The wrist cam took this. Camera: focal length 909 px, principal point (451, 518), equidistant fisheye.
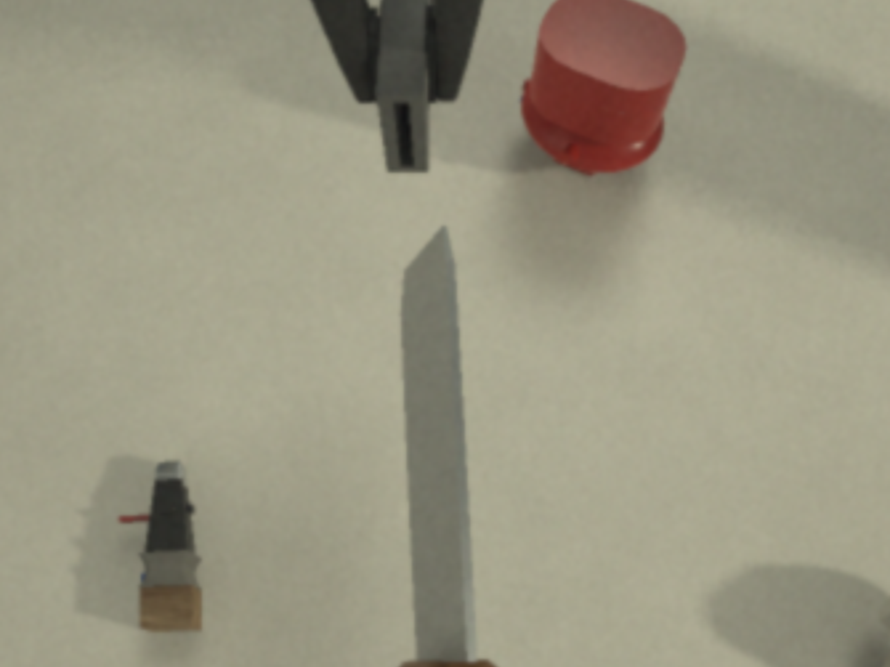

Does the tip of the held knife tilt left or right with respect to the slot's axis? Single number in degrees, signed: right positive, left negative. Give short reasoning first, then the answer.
Tip at (424, 249)
50 mm back along its center line: (437, 529)
If it were straight, that would be at (422, 529)
The difference has a component of 15.8 px right
At about 6.03 px/mm, that's 15.8 / 6.03 = 2.6 mm
Its tail end leans asin(2.6 / 50) = 3° that way, so its tip points left
So: -3
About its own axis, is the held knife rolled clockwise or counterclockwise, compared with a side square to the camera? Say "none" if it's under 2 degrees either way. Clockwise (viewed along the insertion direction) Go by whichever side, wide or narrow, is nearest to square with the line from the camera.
Clockwise
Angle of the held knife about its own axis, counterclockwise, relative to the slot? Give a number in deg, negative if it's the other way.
-21
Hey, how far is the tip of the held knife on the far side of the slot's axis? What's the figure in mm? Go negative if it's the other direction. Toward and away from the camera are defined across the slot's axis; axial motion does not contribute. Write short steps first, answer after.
Tip at (424, 249), slot at (404, 136)
Gap along the axis ≈ 29.5 mm
Pushed straight in, it lands at (425, 111)
Its miss has a component of 25.2 px closer to the camera
Scale that way ≈ 2.65 px/mm
Offset = 25.2 / 2.65 = 9.5 mm
So: -9.5
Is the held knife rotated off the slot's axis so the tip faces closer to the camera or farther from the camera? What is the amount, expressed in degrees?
0 degrees
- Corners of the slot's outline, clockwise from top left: (393, 102), (409, 102), (414, 167), (400, 167)
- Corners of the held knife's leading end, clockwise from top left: (442, 225), (446, 226), (408, 271), (403, 270)
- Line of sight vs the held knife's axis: 66 degrees
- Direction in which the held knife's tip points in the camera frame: [-0.05, -0.99, 0.12]
